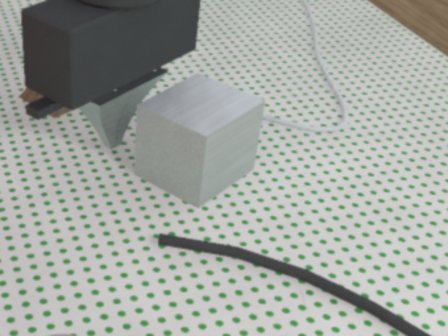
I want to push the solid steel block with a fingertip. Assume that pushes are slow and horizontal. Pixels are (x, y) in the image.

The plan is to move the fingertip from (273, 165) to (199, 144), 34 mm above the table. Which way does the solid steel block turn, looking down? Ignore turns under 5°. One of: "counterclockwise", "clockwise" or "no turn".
clockwise
